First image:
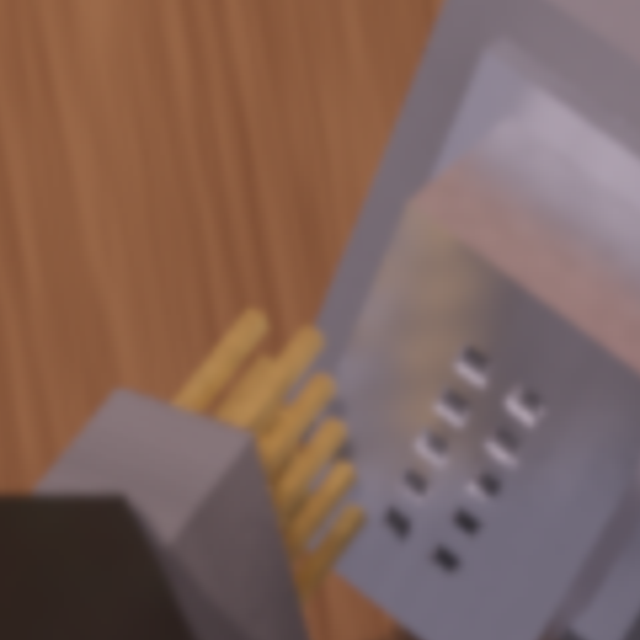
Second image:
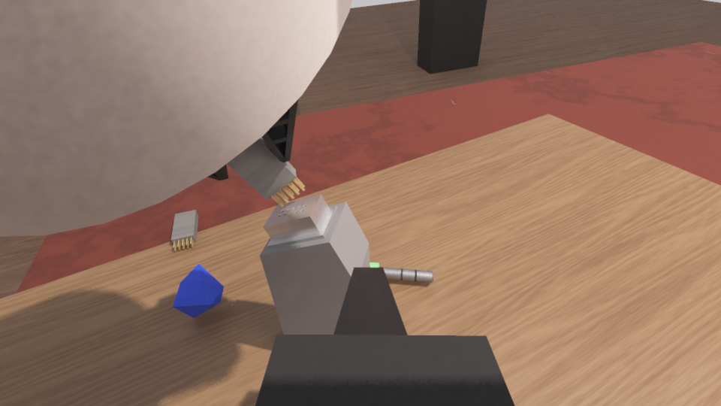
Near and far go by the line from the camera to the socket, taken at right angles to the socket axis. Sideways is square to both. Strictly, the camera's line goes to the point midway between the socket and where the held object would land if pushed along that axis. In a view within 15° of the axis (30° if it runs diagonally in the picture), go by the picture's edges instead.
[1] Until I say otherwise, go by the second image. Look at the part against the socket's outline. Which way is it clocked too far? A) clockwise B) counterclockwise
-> B

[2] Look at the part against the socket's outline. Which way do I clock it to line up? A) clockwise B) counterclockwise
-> A

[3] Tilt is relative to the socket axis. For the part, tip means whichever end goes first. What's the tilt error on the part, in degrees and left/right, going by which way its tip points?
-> 12° right

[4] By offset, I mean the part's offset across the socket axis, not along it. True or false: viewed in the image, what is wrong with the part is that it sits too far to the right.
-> True

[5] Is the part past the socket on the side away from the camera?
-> Yes
